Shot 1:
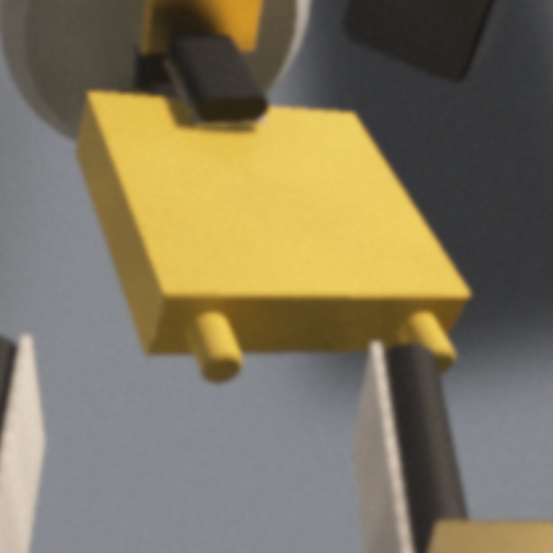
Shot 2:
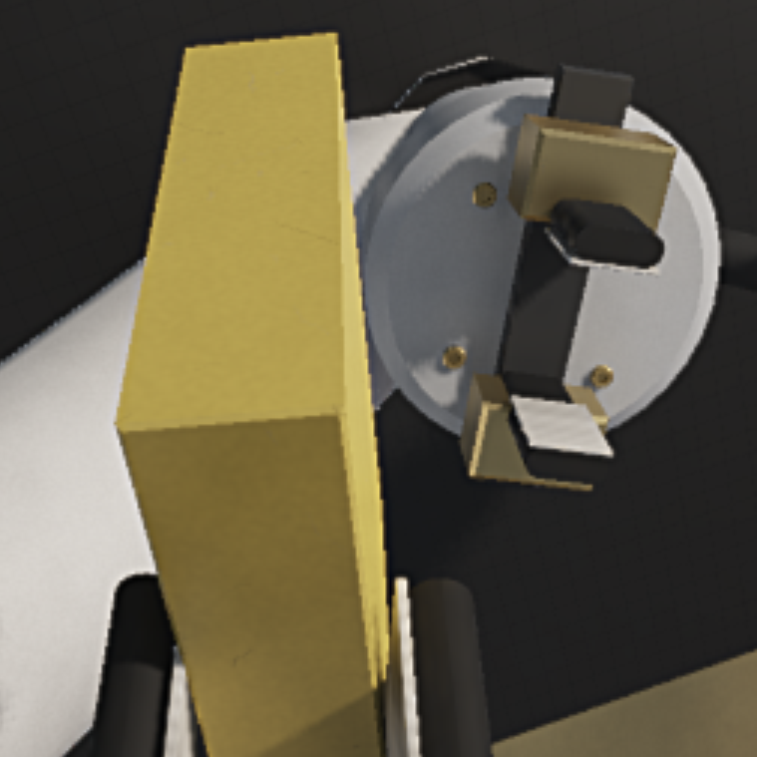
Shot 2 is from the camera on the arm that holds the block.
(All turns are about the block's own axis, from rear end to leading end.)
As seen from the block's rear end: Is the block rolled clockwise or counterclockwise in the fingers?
counterclockwise
